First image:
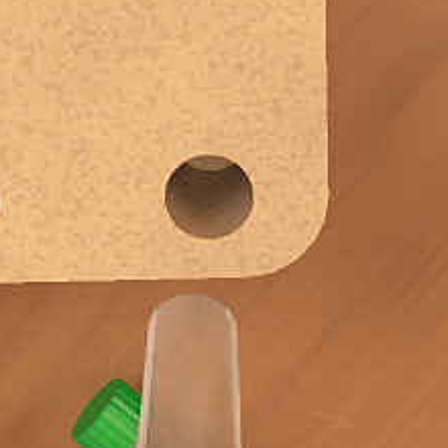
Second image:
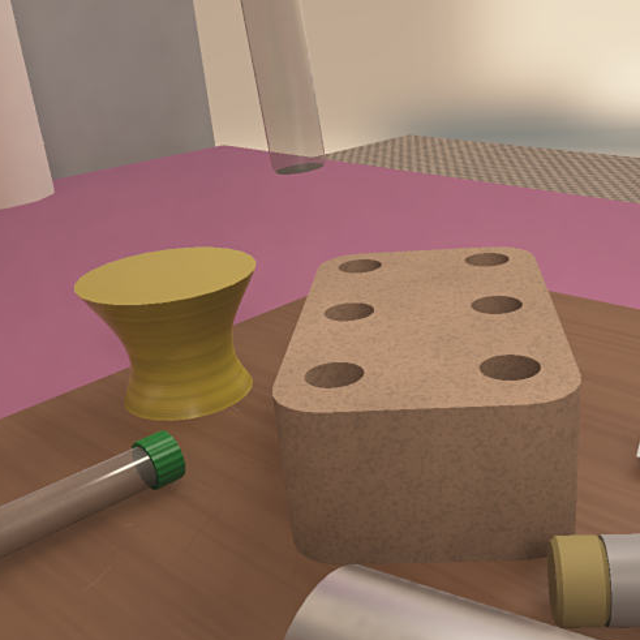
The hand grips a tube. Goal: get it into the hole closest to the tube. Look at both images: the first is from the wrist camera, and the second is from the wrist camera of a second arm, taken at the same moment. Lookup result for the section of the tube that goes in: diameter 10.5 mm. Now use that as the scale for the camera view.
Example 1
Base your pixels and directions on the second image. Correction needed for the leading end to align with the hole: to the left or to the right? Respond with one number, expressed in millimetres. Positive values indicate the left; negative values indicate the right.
-2
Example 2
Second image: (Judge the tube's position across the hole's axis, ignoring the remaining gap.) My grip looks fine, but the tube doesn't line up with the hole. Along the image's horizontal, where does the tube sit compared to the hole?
To the left of it.
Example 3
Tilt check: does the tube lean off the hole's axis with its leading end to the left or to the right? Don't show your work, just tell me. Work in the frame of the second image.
Right
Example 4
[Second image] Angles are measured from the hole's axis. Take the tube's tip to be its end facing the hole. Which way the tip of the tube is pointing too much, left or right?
It points too much to the right.
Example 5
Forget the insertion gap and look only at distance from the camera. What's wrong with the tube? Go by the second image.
Too far from the camera.
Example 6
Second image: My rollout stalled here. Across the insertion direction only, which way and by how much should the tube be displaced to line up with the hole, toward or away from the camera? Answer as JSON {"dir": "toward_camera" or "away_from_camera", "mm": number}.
{"dir": "toward_camera", "mm": 2}
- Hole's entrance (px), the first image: [209, 197]
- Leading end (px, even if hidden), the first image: [192, 330]
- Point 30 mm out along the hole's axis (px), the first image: [208, 269]
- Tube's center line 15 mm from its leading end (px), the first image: [190, 391]
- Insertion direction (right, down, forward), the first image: [0.06, -0.23, 0.97]
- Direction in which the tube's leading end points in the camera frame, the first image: [0.06, -0.29, 0.95]
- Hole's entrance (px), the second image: [334, 374]
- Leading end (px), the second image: [299, 168]
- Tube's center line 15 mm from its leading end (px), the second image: [285, 87]
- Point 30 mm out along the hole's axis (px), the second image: [319, 237]
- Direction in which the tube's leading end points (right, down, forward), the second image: [0.13, 0.90, 0.42]
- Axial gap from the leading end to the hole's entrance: 43 mm
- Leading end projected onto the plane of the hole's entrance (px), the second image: [322, 371]
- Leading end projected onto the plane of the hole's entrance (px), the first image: [196, 215]
